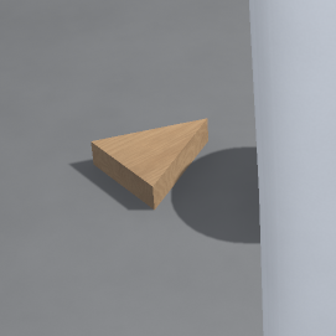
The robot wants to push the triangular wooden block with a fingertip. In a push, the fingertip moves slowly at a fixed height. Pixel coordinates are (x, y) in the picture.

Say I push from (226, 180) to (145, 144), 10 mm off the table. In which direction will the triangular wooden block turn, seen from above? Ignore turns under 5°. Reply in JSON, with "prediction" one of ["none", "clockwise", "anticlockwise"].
{"prediction": "anticlockwise"}

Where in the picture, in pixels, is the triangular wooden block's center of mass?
(151, 159)

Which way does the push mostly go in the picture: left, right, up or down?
left
